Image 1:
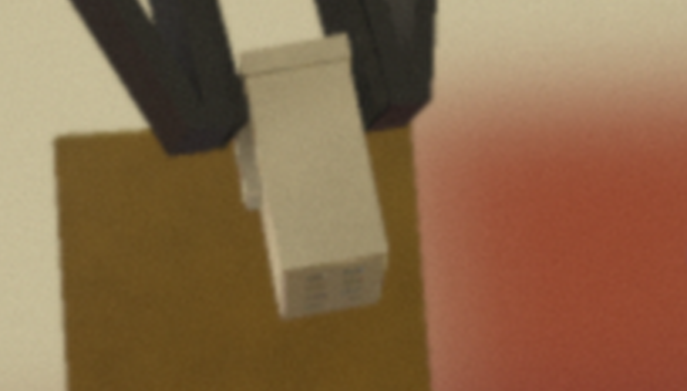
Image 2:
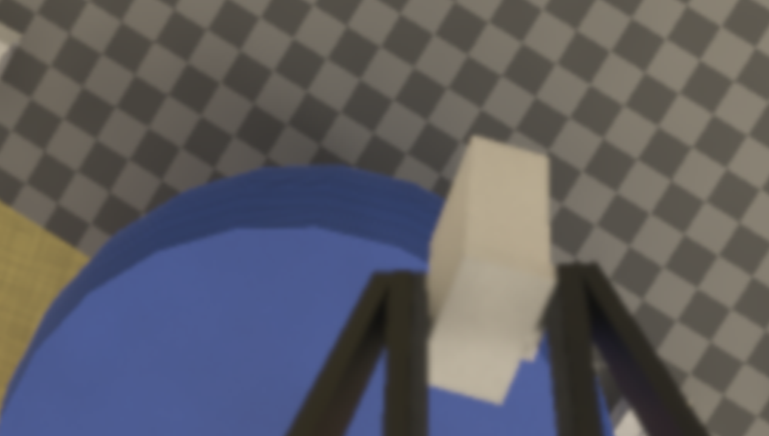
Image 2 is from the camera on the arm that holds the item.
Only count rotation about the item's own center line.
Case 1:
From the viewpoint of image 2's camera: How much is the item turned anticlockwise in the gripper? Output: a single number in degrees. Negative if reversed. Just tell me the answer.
-20
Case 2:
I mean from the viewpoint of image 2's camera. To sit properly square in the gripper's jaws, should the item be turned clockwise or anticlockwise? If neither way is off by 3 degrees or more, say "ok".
anticlockwise
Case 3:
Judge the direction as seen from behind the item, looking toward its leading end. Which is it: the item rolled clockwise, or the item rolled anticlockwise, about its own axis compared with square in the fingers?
clockwise
